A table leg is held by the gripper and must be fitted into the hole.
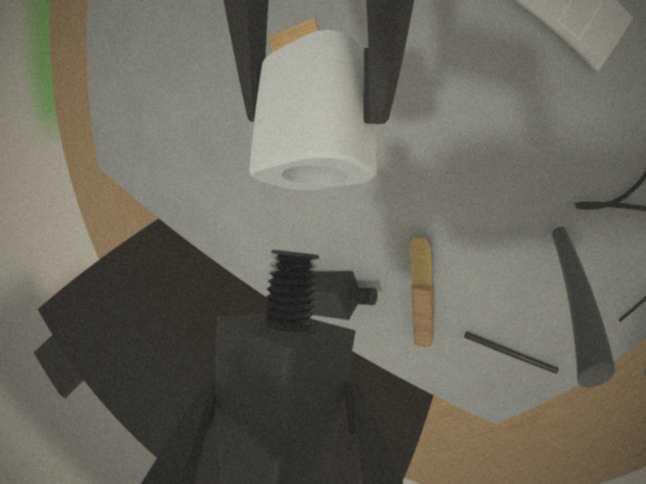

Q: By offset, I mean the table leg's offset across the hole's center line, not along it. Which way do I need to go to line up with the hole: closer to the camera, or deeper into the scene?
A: Closer to the camera.
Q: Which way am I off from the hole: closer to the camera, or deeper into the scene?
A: Deeper into the scene.
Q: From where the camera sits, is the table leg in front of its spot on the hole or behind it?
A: behind
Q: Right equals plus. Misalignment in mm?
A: -4 mm
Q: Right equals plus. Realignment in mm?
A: 4 mm
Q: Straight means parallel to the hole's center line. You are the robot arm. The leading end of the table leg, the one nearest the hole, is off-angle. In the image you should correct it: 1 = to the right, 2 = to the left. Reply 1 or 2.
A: 2
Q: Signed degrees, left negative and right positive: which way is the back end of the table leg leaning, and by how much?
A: -5°
